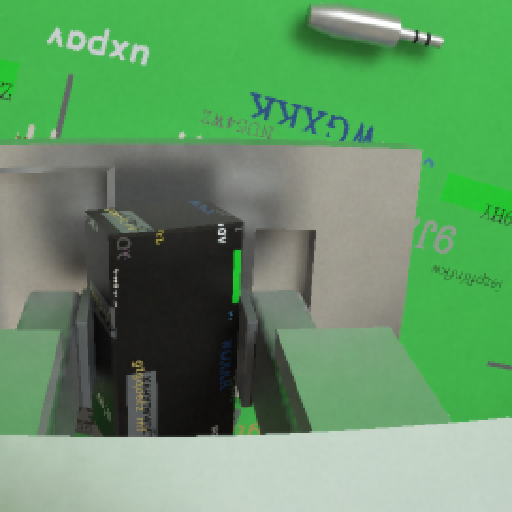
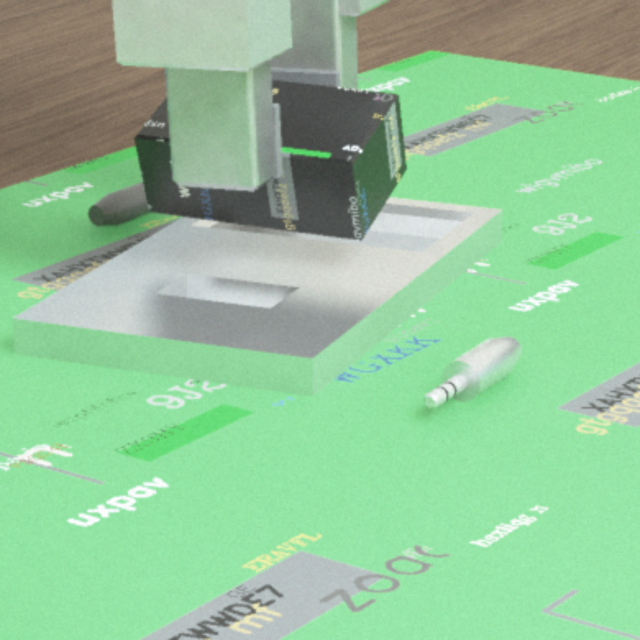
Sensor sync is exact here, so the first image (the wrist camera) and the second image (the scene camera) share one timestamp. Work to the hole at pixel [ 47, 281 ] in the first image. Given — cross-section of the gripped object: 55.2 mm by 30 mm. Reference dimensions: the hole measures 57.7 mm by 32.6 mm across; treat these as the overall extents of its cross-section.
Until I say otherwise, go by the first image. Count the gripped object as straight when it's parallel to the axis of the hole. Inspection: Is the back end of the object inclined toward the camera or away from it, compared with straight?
The back end is inclined 5.1° toward the camera.
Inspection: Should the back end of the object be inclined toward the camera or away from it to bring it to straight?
The back end should be inclined 5.1° away from the camera.
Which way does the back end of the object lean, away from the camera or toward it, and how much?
Toward the camera, 5.1 degrees.
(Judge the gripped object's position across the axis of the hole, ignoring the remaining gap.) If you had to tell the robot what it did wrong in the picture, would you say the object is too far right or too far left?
I'd say it's too far right.
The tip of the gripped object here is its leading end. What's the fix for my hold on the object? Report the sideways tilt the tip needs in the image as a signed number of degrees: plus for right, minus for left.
18.2°
